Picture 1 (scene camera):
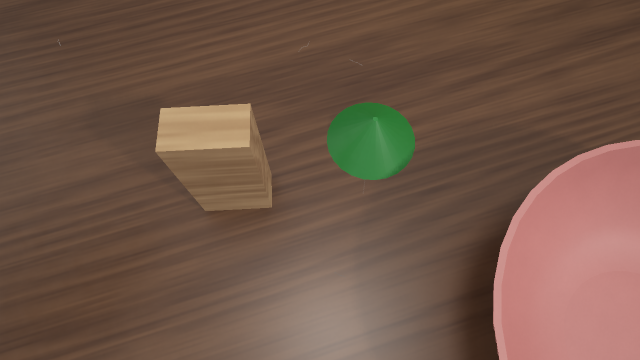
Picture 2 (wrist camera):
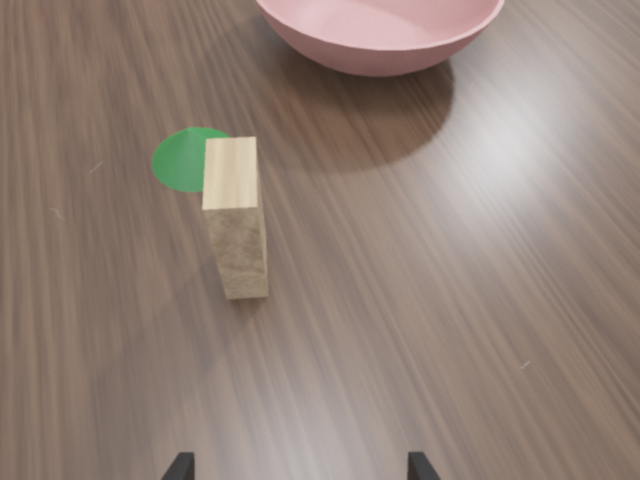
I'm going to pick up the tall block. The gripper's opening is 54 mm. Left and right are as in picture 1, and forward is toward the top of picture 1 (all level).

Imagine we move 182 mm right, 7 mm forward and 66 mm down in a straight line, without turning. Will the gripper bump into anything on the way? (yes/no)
yes
